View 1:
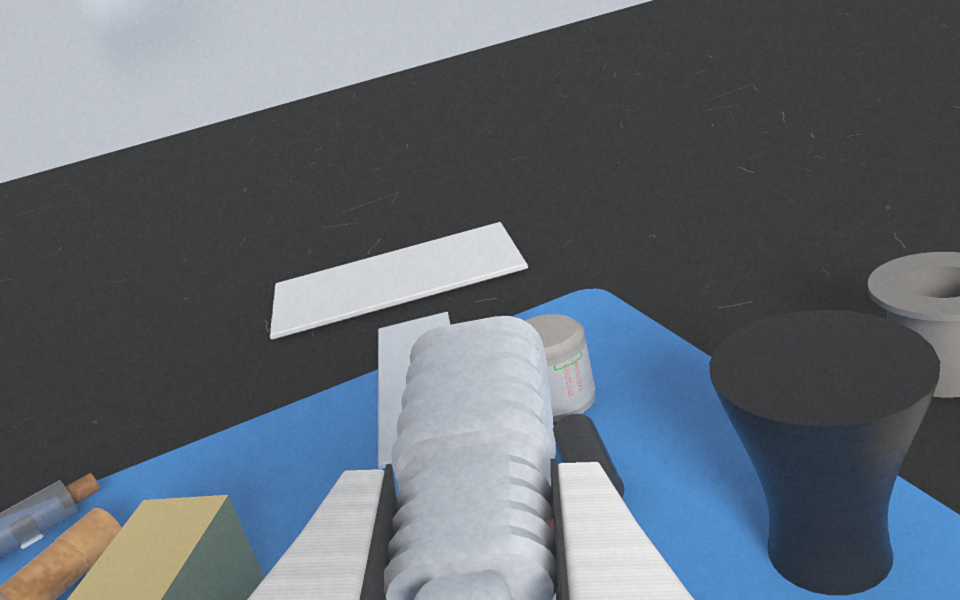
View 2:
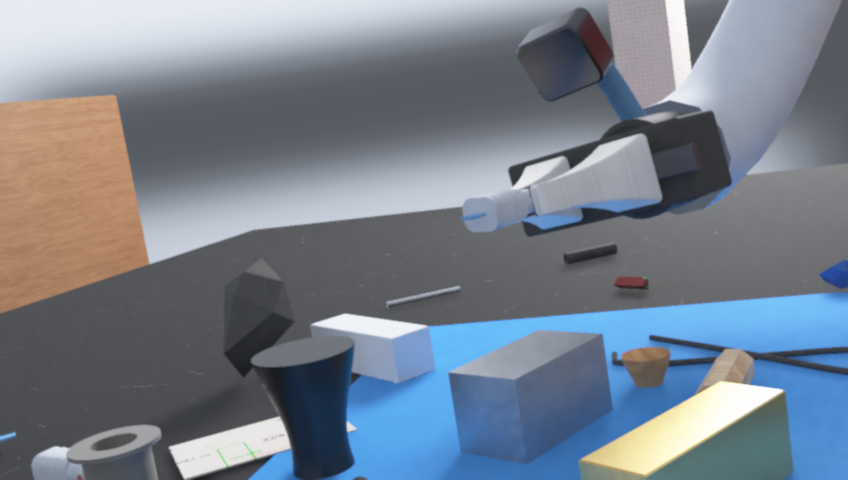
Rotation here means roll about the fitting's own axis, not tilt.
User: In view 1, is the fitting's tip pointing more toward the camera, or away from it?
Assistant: Away

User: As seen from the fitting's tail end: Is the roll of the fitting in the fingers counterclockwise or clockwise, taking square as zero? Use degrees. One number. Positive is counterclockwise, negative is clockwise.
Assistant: +9.0
